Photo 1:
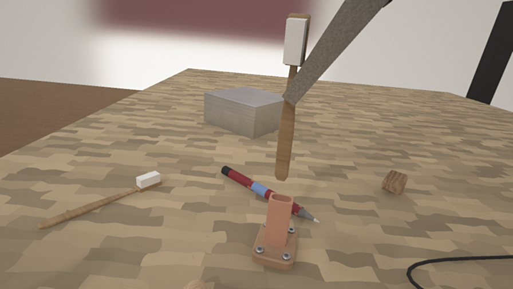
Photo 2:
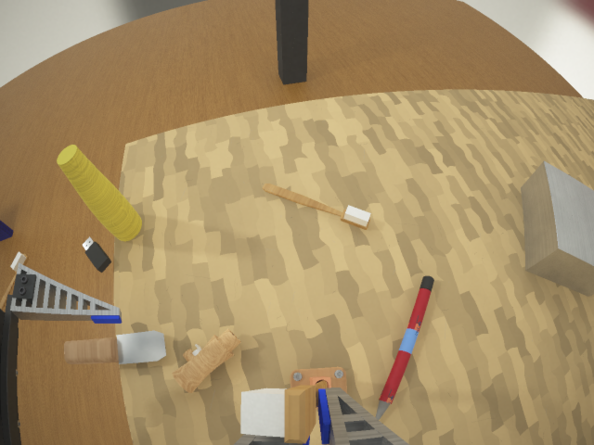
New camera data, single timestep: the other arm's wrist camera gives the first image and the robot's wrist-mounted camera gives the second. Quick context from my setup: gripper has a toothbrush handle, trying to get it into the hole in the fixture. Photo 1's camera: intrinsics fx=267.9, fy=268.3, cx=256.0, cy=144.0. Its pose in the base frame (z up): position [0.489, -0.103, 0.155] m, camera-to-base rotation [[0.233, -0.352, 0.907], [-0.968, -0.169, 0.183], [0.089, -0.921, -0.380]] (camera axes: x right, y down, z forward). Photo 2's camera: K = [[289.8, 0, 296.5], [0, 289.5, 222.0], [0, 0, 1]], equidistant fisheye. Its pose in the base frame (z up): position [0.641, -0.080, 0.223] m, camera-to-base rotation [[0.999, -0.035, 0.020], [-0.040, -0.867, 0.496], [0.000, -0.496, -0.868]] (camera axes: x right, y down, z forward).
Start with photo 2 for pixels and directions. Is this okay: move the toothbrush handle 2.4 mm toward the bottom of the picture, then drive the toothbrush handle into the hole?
No. Swing the toothbrush handle's rear end 8 deg to the right, pivoting on its leading end. Turn it 2 deg anticlockwise, as seen from its rear end. Then make that move, and guide it straight in.
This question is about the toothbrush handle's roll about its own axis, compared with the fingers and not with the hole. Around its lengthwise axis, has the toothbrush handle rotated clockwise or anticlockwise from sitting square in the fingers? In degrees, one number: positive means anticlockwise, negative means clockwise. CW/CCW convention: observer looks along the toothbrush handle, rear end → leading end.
0
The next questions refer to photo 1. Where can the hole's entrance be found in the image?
(281, 198)
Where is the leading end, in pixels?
(280, 179)
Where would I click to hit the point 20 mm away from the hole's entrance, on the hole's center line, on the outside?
(285, 173)
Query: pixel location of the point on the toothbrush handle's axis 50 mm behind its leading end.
(288, 114)
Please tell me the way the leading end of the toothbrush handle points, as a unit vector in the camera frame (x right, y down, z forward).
[-0.05, 0.86, 0.50]
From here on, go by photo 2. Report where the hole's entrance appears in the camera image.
(322, 391)
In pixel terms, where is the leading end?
(324, 388)
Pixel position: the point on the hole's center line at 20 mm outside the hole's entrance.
(325, 393)
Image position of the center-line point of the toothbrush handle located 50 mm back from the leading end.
(317, 396)
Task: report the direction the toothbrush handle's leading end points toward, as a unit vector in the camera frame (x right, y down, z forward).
[0.14, 0.49, 0.86]
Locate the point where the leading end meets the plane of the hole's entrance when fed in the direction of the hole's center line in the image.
(322, 387)
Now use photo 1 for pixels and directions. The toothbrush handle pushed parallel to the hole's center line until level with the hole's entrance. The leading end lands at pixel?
(278, 197)
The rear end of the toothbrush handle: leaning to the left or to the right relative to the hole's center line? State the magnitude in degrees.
Left, 1 deg
